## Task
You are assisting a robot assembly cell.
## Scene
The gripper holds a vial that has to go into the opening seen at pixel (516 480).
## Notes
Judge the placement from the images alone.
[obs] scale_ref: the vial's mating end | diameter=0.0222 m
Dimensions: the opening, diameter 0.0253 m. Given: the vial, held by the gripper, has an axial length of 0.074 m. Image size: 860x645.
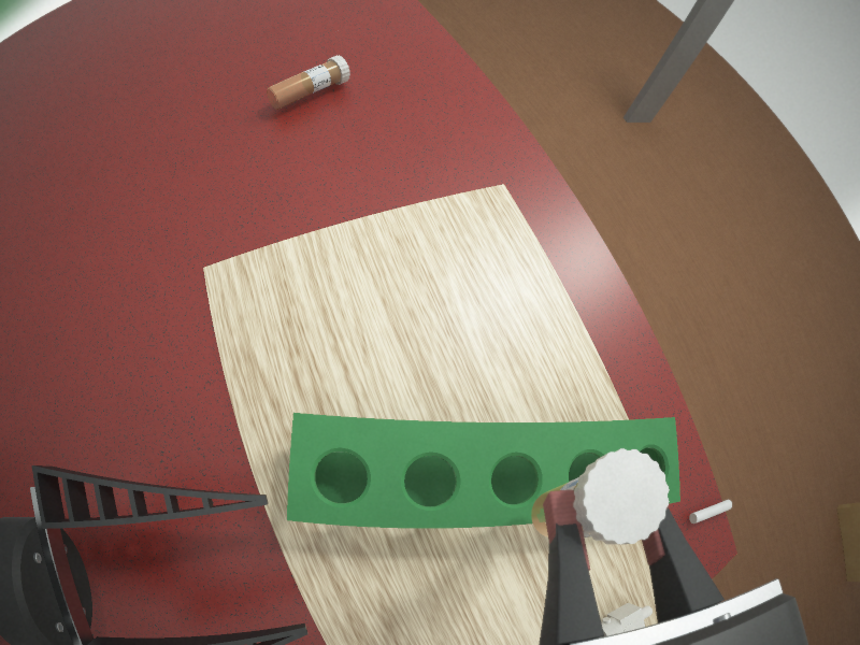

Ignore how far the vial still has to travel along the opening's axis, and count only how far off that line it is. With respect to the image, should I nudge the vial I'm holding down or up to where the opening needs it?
up

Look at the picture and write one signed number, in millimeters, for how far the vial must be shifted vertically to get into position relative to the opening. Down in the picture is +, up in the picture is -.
-14 mm

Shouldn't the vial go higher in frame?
Yes

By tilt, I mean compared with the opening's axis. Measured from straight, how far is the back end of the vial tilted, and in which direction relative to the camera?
9.9°, toward the camera

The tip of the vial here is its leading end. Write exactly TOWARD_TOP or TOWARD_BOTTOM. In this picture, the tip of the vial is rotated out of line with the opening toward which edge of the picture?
TOWARD_BOTTOM

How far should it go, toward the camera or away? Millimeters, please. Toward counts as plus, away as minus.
+12 mm

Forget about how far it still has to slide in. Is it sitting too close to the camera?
No
